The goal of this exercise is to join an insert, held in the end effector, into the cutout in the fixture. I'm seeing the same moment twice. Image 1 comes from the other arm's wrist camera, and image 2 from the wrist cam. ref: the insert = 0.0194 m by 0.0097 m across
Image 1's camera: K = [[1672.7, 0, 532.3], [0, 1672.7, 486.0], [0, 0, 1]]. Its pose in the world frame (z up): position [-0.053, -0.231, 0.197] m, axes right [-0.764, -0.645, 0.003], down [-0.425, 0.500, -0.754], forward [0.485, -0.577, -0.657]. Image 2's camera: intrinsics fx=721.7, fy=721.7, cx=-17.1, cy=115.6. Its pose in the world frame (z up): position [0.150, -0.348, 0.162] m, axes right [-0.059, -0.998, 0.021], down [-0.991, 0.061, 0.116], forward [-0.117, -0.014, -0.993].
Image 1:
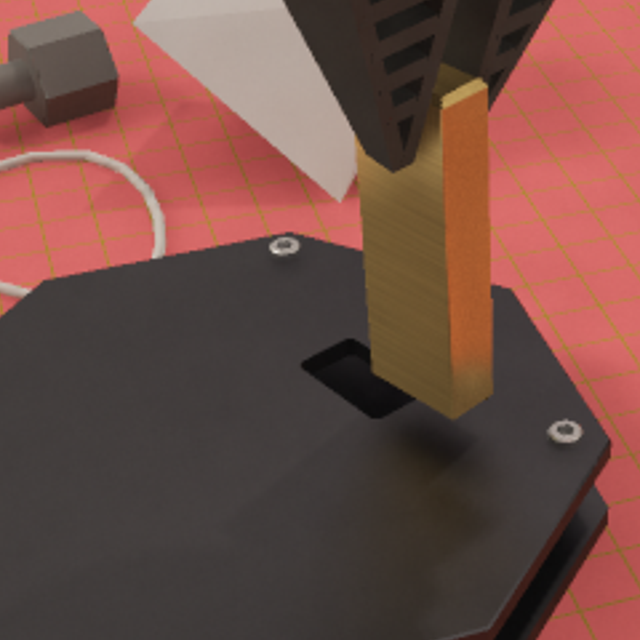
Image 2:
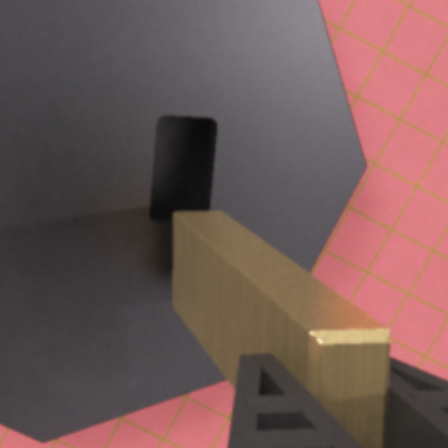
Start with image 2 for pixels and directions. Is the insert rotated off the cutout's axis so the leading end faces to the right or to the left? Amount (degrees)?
0°
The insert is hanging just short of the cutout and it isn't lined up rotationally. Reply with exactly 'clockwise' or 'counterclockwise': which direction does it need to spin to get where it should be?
clockwise
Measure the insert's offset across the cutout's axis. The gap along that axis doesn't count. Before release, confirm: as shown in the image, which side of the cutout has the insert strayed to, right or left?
Right
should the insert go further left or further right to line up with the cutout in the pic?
further left
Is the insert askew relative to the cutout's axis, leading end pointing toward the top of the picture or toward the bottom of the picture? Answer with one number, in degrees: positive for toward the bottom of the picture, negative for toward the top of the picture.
0
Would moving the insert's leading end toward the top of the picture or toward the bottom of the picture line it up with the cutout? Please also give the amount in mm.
Up, 16.4 mm
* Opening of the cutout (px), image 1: x=363, y=377
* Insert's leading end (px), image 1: x=432, y=387
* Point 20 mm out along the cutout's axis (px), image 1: x=355, y=282
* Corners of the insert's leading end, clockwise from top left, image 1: x=376, y=376, x=412, y=354, x=489, y=398, x=453, y=422
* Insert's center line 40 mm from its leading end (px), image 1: x=422, y=179
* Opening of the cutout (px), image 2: x=183, y=170
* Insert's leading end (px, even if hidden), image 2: x=195, y=258
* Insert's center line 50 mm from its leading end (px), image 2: x=317, y=379
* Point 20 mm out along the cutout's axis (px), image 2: x=217, y=192
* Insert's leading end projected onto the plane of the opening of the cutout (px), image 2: x=186, y=249
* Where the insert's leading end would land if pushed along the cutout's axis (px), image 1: x=433, y=414
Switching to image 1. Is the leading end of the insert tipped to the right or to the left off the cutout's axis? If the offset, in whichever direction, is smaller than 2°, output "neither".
neither
